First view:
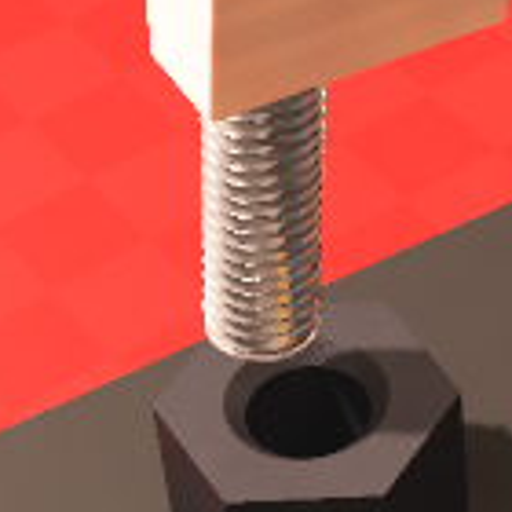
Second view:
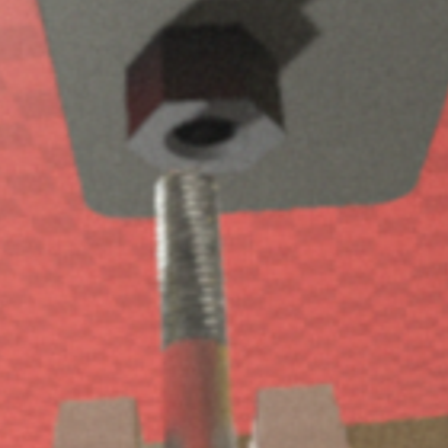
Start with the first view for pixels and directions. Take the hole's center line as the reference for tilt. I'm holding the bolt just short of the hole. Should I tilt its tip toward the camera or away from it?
Away from the camera.
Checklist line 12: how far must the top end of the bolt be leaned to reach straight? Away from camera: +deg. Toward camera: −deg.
-3°
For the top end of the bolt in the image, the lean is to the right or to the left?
right
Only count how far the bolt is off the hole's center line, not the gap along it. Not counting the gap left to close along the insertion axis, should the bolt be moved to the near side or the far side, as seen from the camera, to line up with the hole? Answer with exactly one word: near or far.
near
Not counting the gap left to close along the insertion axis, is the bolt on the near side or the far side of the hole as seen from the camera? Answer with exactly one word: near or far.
far
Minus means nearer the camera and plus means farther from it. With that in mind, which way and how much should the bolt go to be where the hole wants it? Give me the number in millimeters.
-2.0 mm
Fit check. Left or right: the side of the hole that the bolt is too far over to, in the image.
Left
